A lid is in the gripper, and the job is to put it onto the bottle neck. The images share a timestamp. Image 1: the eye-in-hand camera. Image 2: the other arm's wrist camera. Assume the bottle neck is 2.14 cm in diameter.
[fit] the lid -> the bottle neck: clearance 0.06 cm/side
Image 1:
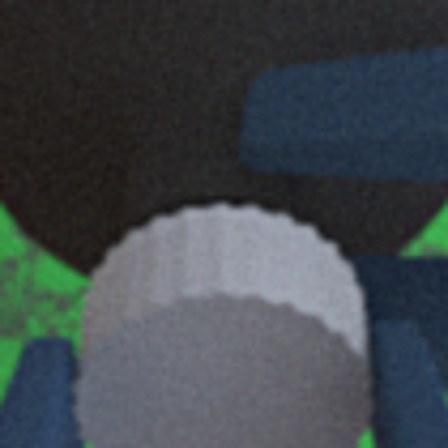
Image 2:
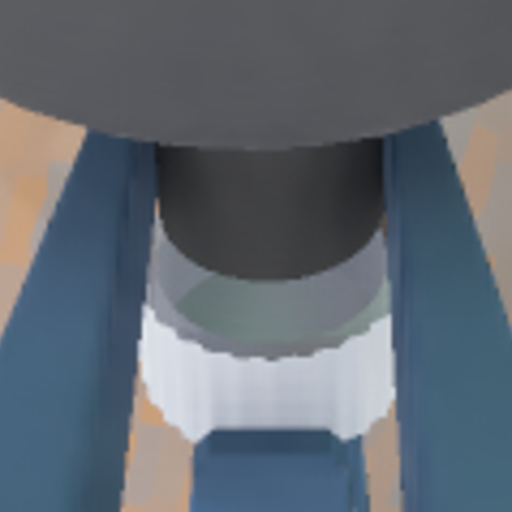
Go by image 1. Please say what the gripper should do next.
It's lined up and straight, so push it straight on.
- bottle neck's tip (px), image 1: [224, 277]
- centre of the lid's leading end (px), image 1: [224, 317]
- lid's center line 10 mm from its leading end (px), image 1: [224, 390]
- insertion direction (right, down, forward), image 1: [-0.03, -0.55, 0.84]
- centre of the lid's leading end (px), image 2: [272, 256]
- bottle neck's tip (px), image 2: [271, 206]
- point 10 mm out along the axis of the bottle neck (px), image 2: [274, 286]
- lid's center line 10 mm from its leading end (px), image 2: [274, 334]
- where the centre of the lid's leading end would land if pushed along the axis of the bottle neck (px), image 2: [270, 206]
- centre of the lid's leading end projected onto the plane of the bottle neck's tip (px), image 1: [224, 277]
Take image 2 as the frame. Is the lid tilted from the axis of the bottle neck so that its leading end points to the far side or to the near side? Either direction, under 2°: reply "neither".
neither
